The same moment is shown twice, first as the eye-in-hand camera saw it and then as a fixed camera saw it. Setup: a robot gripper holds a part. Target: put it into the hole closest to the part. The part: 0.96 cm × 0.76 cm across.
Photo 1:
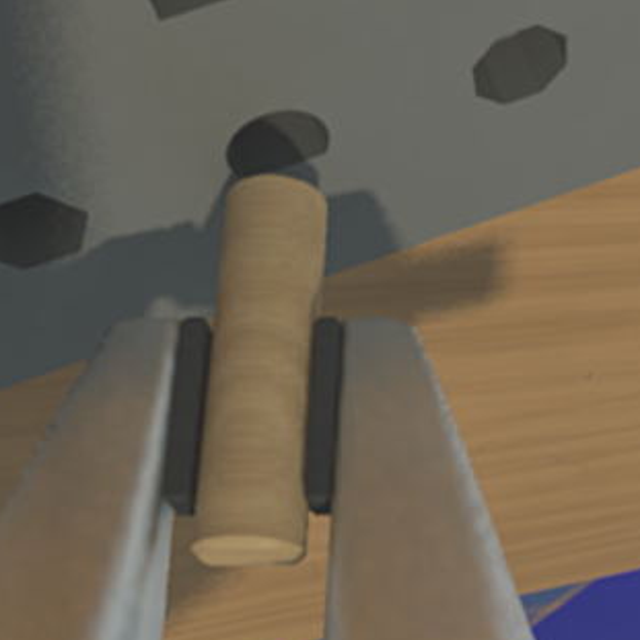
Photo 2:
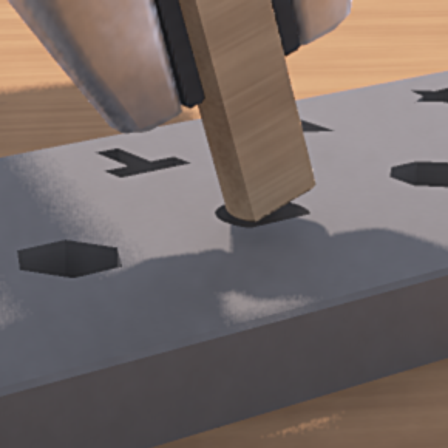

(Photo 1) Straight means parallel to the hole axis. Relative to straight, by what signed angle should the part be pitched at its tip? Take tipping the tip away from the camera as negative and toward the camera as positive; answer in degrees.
-2°
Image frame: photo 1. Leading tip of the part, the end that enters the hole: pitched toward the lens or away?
Toward the lens
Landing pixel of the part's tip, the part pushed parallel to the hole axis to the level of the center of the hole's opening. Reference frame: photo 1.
(270, 176)
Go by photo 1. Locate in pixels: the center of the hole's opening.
(278, 148)
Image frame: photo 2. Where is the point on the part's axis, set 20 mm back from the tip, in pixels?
(227, 29)
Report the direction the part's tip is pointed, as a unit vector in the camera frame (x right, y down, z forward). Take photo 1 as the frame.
[0.00, -0.92, 0.39]
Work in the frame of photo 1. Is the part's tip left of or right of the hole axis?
Left
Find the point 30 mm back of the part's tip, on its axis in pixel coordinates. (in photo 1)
(254, 490)
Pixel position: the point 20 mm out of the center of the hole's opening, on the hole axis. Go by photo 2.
(267, 27)
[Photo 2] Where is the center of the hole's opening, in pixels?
(262, 213)
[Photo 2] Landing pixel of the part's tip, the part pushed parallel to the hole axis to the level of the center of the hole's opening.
(271, 225)
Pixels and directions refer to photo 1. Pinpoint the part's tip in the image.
(277, 198)
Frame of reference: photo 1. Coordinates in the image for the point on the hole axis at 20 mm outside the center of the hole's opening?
(336, 318)
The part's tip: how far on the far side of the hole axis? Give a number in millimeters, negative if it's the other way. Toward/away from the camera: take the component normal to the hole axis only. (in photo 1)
3.6
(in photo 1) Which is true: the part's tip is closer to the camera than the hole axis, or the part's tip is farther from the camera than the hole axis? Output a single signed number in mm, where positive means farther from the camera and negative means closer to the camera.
3.6
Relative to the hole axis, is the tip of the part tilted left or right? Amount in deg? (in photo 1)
Right, 19°
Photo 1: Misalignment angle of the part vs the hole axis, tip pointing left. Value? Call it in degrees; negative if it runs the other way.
-19
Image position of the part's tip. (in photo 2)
(271, 199)
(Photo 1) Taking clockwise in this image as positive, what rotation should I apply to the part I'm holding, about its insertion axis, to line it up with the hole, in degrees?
-5°
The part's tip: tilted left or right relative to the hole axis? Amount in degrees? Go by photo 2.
Right, 14°
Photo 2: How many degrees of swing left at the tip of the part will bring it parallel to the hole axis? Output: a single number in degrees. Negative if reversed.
14
